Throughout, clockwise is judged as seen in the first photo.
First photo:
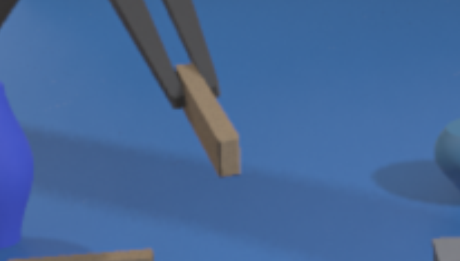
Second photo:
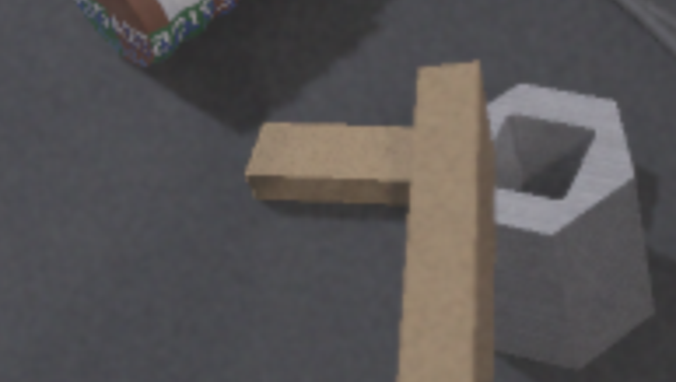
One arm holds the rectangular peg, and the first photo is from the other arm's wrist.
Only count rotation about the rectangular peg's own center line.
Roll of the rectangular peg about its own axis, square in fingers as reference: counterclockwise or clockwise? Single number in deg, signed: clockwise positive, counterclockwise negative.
10
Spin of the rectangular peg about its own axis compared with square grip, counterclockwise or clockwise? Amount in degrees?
clockwise, 10 deg
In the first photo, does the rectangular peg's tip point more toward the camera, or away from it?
toward
